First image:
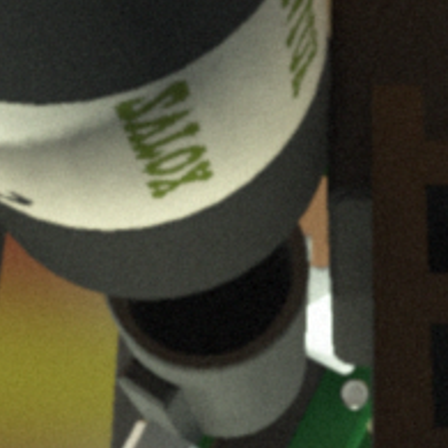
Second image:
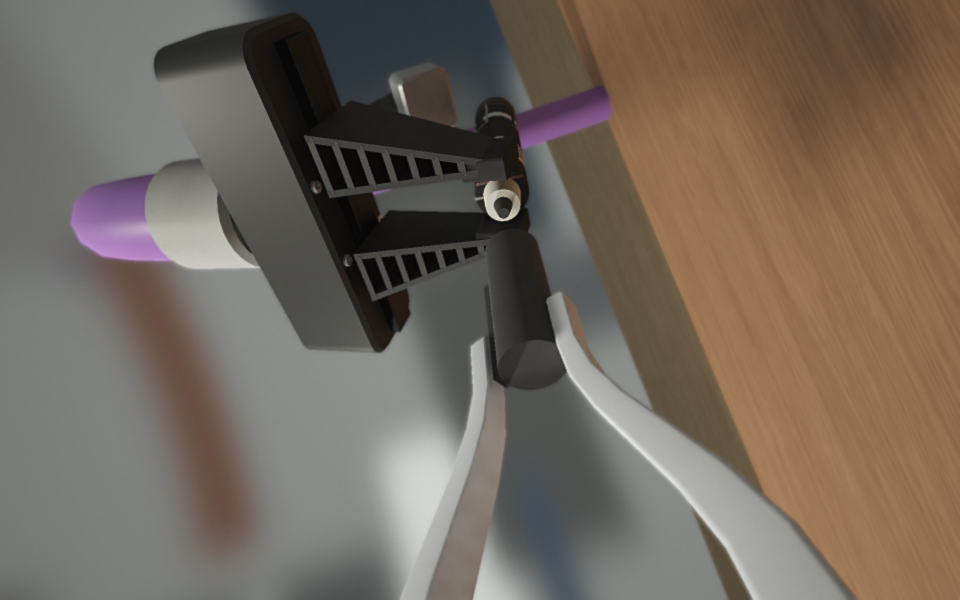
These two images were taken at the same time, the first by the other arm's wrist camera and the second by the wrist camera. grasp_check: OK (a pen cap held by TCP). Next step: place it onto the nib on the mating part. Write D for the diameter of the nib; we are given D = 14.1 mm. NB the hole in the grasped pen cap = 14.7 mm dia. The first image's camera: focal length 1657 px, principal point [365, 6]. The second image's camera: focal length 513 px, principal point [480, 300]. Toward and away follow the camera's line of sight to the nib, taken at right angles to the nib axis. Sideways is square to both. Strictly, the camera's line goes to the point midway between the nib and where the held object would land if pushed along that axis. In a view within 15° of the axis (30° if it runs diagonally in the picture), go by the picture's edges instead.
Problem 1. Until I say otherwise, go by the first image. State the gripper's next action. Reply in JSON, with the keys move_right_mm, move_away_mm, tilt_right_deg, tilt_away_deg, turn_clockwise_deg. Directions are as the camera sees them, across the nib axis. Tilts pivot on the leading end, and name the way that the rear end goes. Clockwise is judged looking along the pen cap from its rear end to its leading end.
{"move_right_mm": 0.1, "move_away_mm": -1.7, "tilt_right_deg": 1, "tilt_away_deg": -3, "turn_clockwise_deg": 0}
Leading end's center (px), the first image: [205, 266]
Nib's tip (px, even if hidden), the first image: [183, 199]
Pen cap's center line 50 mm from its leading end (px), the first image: [228, 356]
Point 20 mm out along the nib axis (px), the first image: [208, 270]
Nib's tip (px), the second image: [503, 213]
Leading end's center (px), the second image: [512, 251]
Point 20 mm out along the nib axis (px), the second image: [506, 241]
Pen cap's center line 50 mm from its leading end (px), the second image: [532, 364]
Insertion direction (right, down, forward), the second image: [0.00, -0.60, 0.80]
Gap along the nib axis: 25.4 mm
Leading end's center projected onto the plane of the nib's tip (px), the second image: [508, 214]
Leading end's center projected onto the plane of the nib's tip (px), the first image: [173, 177]
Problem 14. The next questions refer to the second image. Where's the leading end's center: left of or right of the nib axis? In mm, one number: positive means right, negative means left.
1.6
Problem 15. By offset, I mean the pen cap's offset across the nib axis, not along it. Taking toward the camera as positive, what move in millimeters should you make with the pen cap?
0.6 mm
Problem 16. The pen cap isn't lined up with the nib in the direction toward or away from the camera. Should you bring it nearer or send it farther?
Nearer
